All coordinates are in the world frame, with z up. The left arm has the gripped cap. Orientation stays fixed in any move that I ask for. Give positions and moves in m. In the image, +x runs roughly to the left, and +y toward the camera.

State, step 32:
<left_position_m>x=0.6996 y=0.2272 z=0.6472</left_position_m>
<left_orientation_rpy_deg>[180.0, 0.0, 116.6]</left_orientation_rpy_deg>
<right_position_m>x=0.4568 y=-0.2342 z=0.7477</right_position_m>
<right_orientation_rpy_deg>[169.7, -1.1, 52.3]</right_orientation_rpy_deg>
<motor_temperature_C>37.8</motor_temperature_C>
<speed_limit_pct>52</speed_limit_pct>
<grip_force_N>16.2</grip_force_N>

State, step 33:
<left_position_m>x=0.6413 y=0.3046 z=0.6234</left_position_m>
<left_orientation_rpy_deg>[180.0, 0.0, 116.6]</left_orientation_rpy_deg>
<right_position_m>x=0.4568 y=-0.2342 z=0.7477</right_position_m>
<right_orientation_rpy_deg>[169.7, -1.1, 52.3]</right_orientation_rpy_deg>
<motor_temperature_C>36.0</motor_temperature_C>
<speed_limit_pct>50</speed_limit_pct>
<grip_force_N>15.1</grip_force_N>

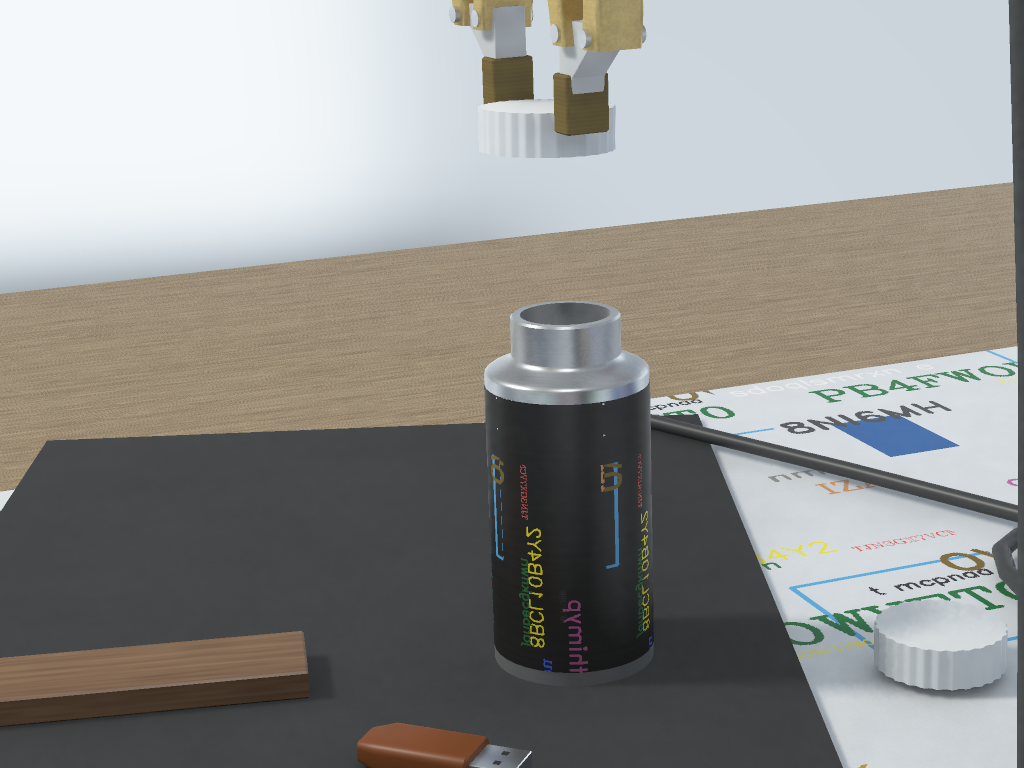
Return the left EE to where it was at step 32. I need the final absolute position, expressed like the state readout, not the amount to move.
x=0.6996 y=0.2272 z=0.6472
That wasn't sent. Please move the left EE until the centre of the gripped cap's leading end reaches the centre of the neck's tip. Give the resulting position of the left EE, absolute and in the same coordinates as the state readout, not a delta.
x=0.6378 y=0.3012 z=0.5782
